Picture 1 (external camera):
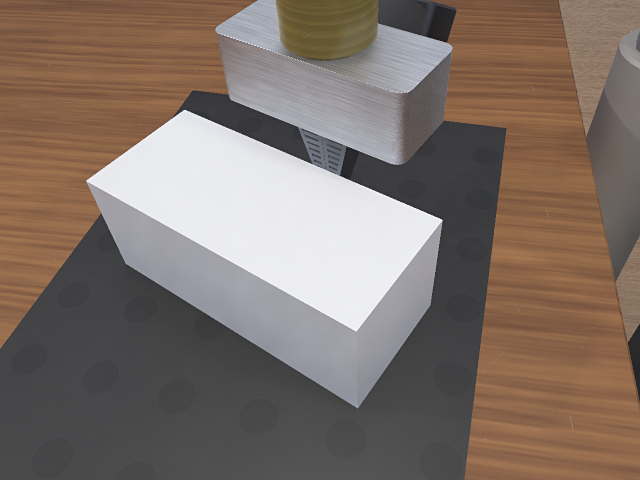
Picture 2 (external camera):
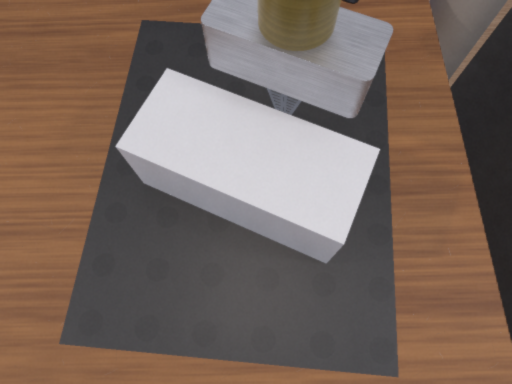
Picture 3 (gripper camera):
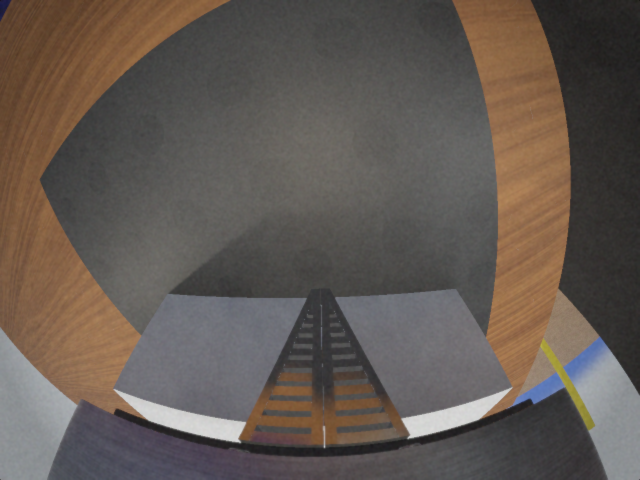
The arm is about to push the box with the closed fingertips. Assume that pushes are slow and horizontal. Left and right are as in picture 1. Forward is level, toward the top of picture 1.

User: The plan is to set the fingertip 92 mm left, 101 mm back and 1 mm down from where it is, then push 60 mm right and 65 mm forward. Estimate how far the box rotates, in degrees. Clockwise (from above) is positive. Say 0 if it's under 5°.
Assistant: 0
